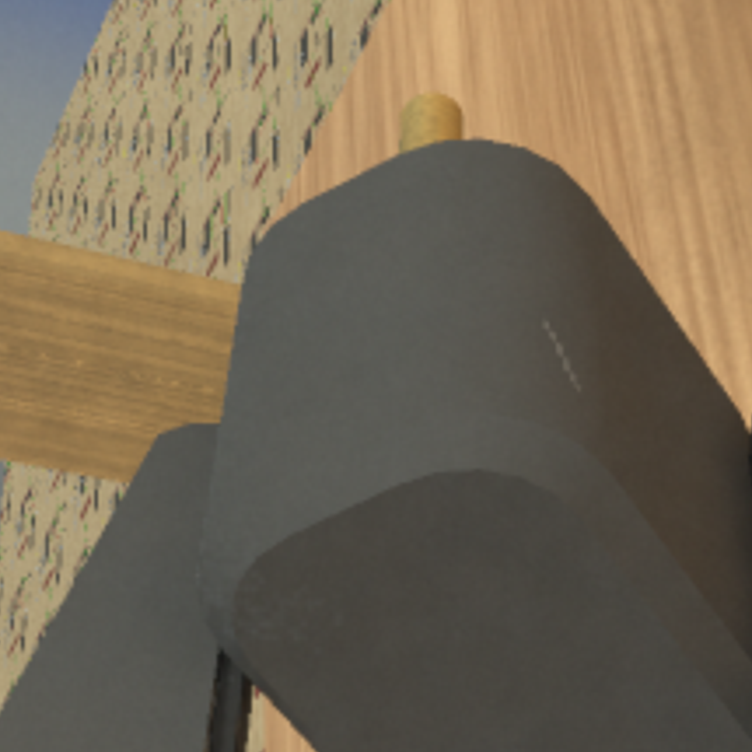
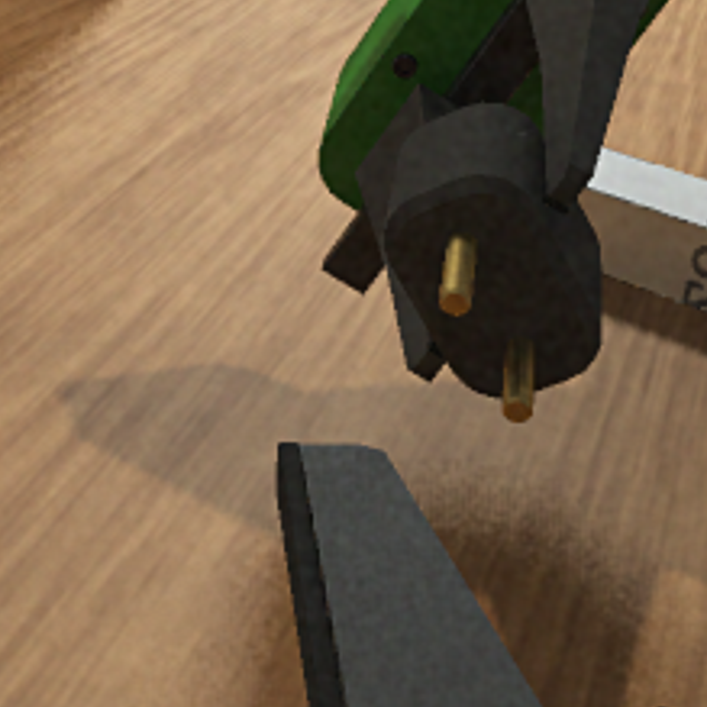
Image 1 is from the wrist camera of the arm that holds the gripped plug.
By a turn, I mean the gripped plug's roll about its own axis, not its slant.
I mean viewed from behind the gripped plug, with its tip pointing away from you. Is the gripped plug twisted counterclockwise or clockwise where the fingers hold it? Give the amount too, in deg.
30° counterclockwise
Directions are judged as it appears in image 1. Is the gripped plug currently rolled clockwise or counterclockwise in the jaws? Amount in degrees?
30° counterclockwise
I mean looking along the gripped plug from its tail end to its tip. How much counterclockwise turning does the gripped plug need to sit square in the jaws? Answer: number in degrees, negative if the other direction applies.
-30
